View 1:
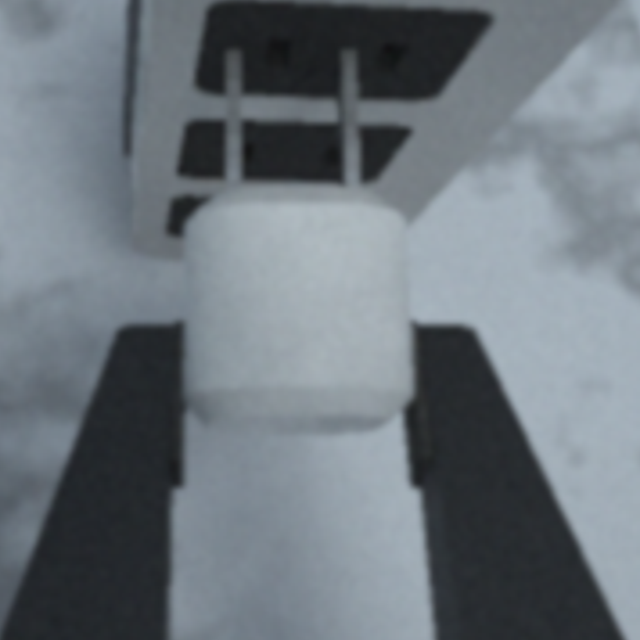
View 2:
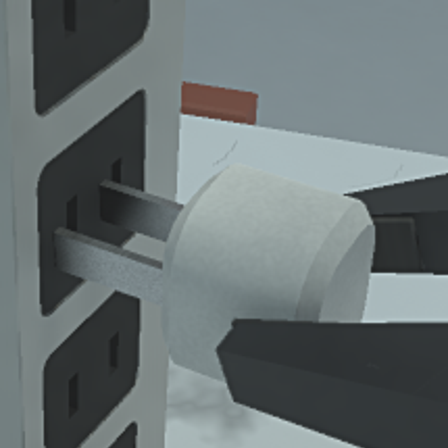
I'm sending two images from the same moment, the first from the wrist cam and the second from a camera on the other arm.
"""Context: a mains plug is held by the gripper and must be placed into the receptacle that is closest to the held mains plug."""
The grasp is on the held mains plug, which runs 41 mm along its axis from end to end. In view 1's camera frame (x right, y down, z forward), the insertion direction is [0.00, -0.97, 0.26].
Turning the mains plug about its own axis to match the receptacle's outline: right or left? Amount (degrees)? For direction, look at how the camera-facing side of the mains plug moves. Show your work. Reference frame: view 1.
Across its leading end, its midline runs from [226, 59] to [352, 59]
Matched to the receptacle, that would run from [226, 57] to [351, 62]
So it's rolled about 6° left
Answer: right, 6°

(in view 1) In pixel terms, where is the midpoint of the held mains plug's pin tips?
[289, 59]

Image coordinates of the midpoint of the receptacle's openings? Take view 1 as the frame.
[333, 56]

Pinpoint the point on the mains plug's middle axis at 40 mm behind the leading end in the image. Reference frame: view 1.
[295, 416]

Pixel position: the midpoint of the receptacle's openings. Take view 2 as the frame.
[94, 202]

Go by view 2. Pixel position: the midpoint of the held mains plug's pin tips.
[78, 222]

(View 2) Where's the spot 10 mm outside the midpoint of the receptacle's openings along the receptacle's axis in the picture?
[155, 221]

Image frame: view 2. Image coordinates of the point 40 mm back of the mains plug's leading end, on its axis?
[336, 310]

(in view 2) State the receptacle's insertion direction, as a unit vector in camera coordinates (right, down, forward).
[-0.86, -0.34, 0.37]

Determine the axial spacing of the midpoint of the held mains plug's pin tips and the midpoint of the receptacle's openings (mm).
0.2 mm

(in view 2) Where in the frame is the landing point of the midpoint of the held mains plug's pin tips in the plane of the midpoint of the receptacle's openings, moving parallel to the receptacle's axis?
[77, 222]

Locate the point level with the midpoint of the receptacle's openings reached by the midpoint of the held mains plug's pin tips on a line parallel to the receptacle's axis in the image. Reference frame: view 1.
[289, 58]
